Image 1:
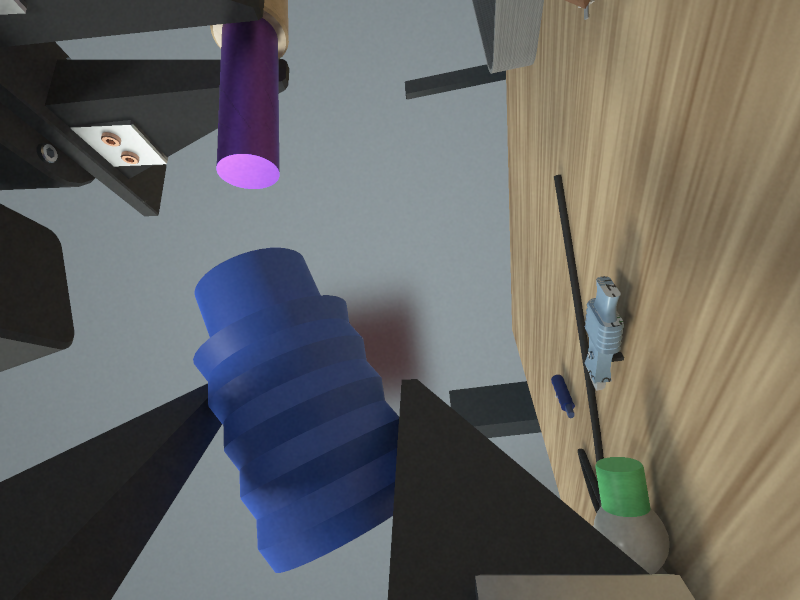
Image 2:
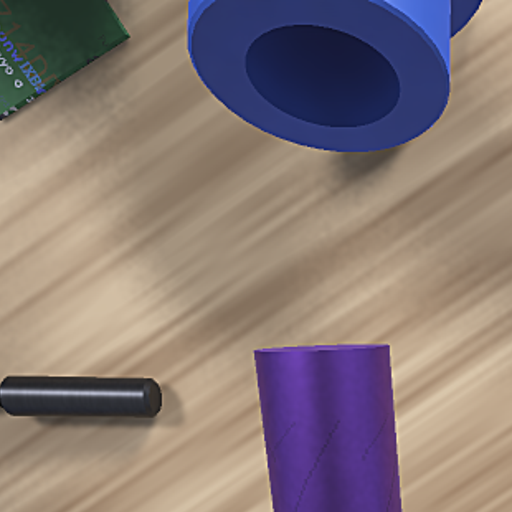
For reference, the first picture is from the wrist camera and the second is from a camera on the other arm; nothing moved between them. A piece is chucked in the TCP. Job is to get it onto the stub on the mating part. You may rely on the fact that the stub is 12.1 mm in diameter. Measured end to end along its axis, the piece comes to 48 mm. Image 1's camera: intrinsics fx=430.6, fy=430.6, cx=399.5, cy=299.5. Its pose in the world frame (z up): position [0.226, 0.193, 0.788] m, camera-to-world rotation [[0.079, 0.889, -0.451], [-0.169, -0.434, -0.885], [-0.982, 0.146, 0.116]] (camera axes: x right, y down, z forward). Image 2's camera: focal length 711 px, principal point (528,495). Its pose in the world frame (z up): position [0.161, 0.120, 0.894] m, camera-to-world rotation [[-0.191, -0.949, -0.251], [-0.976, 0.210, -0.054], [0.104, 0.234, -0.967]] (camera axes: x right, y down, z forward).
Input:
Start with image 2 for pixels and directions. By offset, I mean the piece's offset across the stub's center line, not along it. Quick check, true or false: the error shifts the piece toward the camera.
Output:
True
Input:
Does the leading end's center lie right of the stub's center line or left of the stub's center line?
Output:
right
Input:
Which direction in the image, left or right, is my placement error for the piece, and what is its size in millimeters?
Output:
Right, 2.3 mm
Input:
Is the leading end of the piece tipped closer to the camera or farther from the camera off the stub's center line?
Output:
closer
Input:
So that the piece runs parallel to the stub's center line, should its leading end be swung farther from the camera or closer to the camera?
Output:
farther
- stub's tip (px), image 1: (248,172)
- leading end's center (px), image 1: (252,278)
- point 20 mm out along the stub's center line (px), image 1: (247,263)
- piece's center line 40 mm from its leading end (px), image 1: (334,478)
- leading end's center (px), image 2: (324,81)
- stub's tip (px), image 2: (323,347)
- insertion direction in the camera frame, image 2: [0.03, 0.97, 0.25]
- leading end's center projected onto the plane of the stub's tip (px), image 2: (348,346)
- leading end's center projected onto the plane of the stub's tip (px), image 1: (253,179)
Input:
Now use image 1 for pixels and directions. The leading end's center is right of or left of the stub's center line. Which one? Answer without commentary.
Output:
right
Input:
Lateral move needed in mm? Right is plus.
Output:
-0.9 mm
